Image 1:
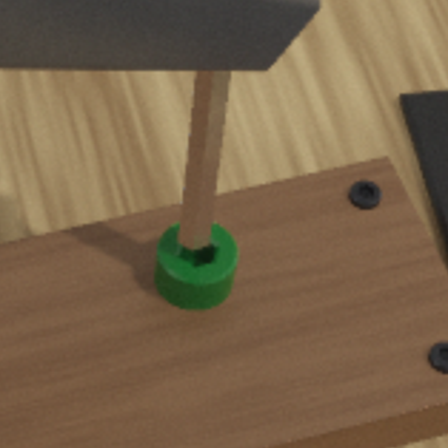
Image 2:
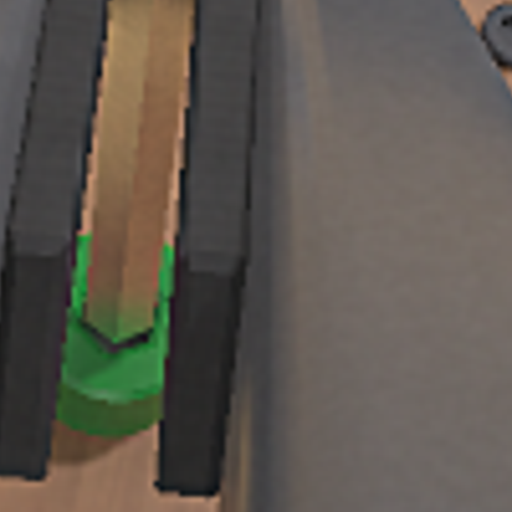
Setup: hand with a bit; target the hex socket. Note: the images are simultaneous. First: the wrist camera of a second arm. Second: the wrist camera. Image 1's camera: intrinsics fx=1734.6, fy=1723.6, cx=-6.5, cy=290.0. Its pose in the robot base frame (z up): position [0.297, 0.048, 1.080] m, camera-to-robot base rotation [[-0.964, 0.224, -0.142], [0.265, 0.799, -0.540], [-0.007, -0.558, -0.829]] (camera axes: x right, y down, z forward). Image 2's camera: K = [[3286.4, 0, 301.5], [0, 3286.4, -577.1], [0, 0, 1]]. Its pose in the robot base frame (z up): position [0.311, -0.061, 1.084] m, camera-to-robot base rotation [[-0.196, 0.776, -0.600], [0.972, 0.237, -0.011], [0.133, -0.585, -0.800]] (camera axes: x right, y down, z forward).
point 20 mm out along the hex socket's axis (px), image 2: (154, 162)
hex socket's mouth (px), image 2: (118, 311)

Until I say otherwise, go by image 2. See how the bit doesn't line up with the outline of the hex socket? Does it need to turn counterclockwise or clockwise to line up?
clockwise

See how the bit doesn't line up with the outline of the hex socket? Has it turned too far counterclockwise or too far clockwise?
counterclockwise
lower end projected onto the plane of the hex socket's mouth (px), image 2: (115, 324)
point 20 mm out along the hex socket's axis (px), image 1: (214, 144)
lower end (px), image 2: (119, 306)
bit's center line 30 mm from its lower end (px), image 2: (146, 61)
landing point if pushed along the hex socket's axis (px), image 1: (192, 250)
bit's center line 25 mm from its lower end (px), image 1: (210, 93)
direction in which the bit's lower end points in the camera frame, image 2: [-0.09, 0.59, 0.80]
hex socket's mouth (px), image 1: (198, 249)
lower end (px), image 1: (193, 237)

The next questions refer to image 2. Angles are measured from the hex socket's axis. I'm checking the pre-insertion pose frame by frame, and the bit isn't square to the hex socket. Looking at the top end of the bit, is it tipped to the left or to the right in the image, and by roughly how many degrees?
To the left, about 2.8°

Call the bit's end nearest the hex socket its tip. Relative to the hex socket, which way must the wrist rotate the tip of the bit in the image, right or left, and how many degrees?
Left, 2.8 degrees

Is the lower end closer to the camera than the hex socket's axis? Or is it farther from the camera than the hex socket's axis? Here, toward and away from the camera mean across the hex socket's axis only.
closer

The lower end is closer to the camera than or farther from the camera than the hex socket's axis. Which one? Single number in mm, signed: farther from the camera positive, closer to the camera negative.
-0.8
